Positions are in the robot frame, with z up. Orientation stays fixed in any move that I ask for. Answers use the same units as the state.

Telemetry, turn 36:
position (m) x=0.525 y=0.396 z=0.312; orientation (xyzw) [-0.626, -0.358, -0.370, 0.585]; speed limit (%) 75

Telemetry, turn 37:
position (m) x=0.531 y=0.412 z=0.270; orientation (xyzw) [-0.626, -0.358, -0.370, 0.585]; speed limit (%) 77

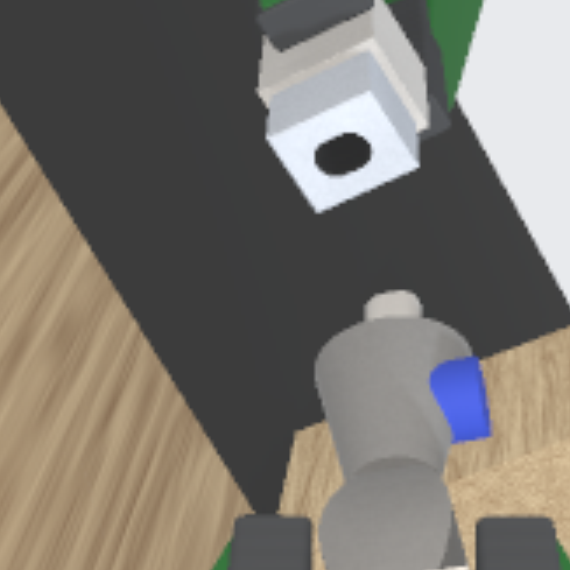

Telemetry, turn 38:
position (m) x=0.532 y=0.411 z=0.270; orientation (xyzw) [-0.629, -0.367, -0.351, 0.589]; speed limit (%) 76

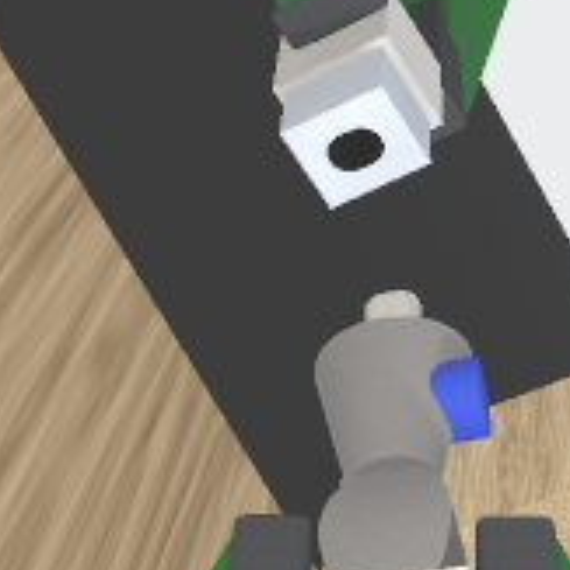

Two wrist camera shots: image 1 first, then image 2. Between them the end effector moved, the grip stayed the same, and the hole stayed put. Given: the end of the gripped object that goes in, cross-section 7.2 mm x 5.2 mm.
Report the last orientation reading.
[-0.629, -0.367, -0.351, 0.589]
